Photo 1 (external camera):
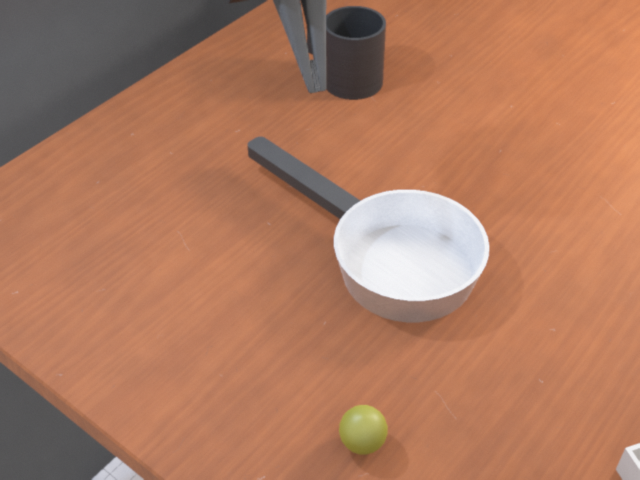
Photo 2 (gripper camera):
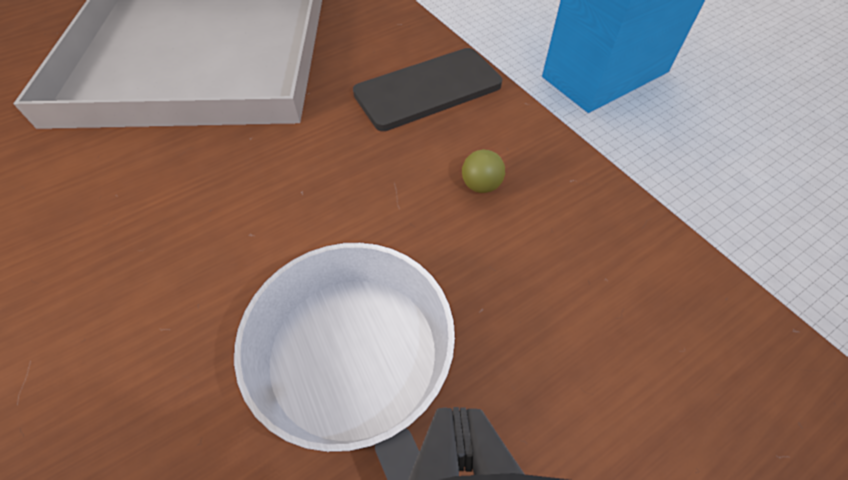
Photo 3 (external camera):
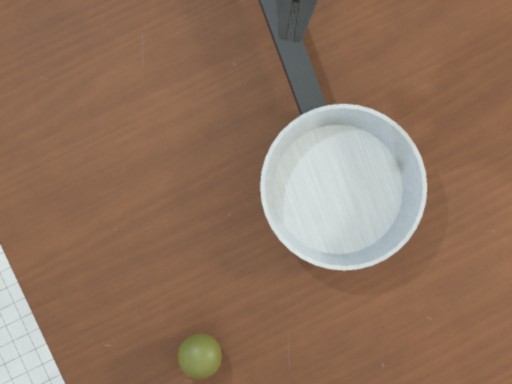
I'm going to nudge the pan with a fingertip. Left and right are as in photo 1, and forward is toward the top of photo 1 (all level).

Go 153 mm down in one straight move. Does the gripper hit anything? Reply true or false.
true
